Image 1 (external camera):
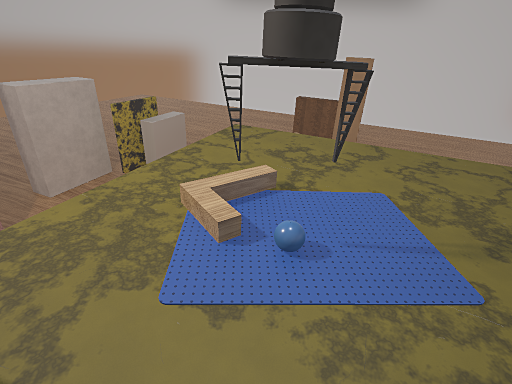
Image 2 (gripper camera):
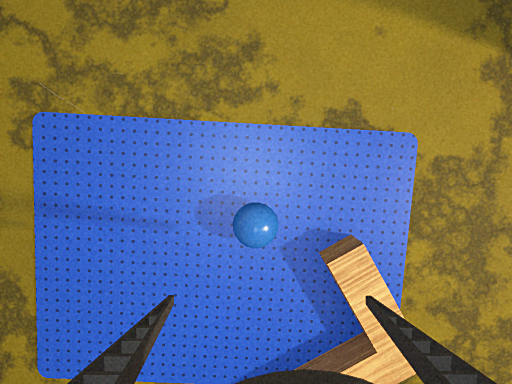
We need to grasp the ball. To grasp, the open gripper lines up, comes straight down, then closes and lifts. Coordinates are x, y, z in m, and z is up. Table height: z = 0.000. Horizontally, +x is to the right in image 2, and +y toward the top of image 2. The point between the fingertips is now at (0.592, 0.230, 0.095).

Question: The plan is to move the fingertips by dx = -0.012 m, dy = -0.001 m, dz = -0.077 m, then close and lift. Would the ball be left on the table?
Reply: Yes.

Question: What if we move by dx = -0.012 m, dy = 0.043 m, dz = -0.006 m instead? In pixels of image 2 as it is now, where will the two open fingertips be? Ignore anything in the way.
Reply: (150, 211) and (340, 212)

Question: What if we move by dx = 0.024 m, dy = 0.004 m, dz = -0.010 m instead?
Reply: (224, 282) and (403, 283)
